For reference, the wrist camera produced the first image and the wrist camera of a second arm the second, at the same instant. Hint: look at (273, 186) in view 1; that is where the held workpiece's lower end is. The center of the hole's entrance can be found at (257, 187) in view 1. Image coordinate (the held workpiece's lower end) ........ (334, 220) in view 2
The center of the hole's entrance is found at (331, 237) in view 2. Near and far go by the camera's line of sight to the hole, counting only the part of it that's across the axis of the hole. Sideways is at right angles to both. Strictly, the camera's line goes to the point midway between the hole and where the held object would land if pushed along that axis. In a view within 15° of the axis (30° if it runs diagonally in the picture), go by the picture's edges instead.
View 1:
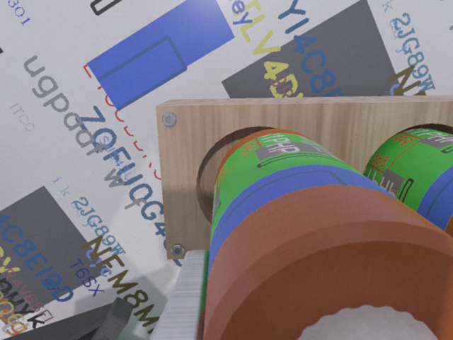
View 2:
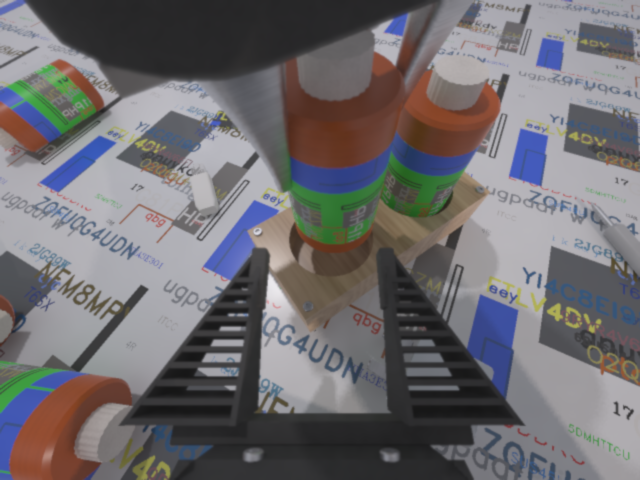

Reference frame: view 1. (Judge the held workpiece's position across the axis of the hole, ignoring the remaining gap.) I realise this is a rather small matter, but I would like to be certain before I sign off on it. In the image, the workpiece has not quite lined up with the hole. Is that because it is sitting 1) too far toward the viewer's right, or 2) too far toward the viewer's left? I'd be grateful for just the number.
1

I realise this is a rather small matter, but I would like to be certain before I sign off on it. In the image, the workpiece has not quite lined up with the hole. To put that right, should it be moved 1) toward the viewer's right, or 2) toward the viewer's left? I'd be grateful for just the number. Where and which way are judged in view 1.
2
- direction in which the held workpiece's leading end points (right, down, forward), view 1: [-0.01, -0.28, 0.96]
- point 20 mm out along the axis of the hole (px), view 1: (263, 204)
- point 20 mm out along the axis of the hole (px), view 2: (330, 220)

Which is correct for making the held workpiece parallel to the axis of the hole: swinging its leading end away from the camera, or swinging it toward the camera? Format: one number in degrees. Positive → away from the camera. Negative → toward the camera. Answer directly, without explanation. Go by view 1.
0

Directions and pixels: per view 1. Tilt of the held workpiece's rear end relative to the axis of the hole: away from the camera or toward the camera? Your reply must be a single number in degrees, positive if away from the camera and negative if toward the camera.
0
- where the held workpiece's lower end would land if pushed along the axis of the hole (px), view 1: (270, 178)
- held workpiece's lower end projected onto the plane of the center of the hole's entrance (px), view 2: (334, 228)
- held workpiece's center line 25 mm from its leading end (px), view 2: (334, 195)

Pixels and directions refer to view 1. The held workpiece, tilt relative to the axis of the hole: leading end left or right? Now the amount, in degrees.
0 deg
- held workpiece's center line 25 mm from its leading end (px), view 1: (284, 210)

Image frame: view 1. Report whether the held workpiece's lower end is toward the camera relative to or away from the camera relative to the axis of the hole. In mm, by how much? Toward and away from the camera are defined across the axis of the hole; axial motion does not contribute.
1.8 mm toward

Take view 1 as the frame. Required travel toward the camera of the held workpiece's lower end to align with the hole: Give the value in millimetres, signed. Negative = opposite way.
-1.8

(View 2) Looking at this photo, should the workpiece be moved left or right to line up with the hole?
It should be moved left.
